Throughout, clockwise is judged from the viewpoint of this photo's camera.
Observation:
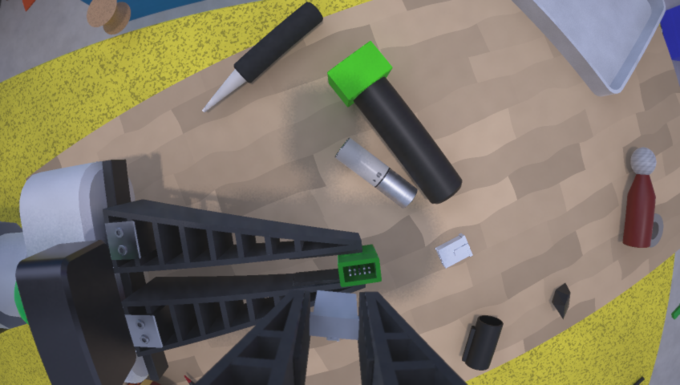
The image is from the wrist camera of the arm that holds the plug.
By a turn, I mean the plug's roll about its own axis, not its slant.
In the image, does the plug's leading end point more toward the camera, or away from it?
Away
